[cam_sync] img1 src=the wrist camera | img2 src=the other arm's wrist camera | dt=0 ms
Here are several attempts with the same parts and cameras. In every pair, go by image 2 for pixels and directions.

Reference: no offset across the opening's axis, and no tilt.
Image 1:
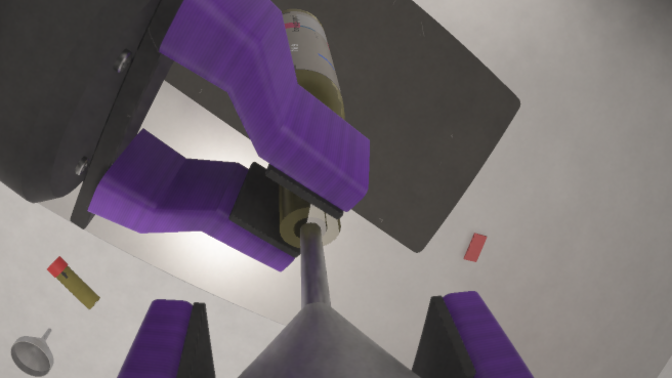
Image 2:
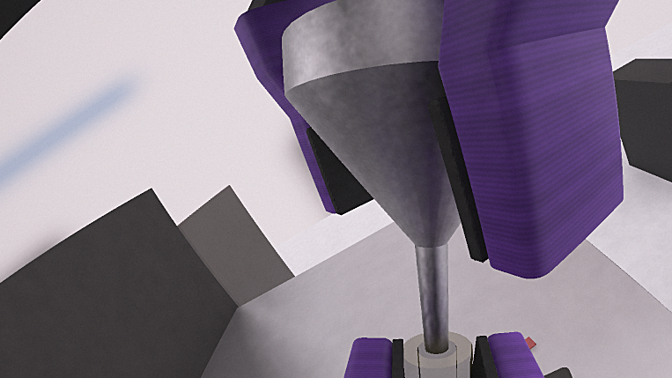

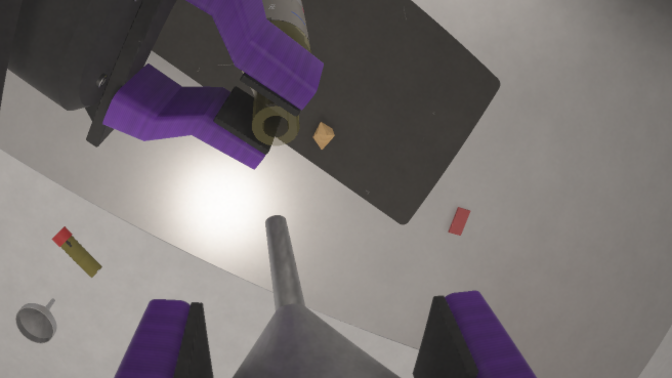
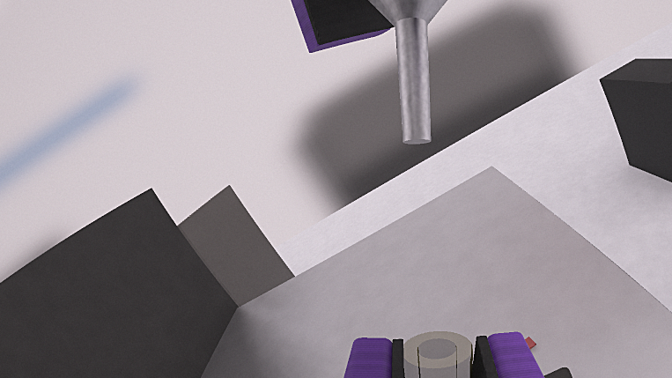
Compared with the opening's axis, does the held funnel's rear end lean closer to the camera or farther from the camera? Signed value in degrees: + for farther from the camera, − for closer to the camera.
+10

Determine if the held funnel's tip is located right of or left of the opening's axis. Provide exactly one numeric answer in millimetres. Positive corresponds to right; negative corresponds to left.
-1
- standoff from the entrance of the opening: 43 mm
